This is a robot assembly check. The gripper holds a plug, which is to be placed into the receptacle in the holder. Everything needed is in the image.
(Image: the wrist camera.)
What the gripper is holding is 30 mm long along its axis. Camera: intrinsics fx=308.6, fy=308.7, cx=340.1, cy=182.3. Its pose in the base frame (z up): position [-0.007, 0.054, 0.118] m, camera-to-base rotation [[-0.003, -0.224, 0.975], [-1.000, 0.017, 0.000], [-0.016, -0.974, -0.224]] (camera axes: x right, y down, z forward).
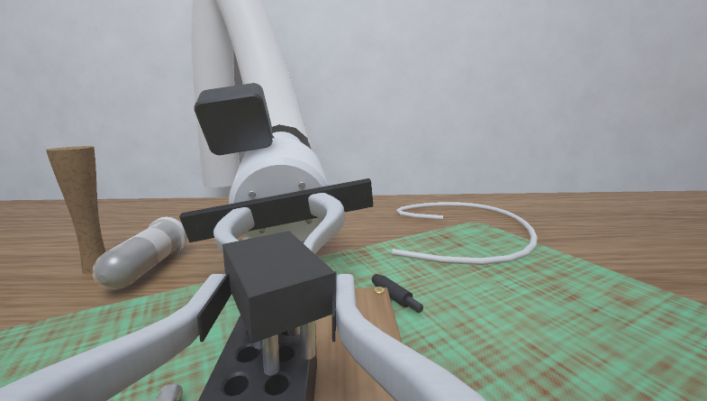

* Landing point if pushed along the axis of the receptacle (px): (278,344)

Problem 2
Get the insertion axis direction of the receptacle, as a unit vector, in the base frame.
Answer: [0.00, 0.00, -1.00]

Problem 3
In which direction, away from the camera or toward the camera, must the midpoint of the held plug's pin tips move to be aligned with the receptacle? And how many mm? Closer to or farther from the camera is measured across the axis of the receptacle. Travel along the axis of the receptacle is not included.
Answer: Toward, 2.6 mm

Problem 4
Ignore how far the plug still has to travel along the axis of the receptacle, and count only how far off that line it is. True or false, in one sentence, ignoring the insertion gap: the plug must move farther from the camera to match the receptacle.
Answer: False, it must not move farther from the camera.

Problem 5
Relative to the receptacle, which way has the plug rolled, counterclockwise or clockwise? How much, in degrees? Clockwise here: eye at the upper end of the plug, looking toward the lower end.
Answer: Counterclockwise, 30°

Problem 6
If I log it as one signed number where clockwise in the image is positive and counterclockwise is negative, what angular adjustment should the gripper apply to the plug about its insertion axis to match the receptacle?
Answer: 30°
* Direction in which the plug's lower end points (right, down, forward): [0.00, 0.97, 0.22]
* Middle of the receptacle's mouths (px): (265,352)
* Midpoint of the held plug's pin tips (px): (277,337)

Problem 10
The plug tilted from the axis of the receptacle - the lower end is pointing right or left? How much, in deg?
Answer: Left, 1°

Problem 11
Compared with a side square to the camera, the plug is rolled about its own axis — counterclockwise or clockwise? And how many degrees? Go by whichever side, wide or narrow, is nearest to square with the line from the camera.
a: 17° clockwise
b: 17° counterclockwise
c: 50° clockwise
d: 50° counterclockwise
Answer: b

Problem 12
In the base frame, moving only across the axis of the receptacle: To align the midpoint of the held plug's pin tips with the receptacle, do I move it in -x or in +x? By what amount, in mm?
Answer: -x, 3.7 mm

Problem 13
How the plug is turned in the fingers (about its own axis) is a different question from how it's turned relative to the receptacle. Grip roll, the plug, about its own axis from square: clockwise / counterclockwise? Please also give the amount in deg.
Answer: Counterclockwise, 30°
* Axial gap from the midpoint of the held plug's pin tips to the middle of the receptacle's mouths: 2.7 mm
